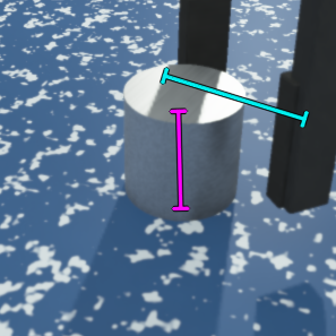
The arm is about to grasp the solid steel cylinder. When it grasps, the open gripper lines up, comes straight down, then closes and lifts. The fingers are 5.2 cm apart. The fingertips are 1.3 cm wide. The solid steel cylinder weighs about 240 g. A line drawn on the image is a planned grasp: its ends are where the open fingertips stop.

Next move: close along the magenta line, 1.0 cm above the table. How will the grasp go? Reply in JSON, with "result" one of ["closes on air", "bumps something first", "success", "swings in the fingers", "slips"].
{"result": "success"}
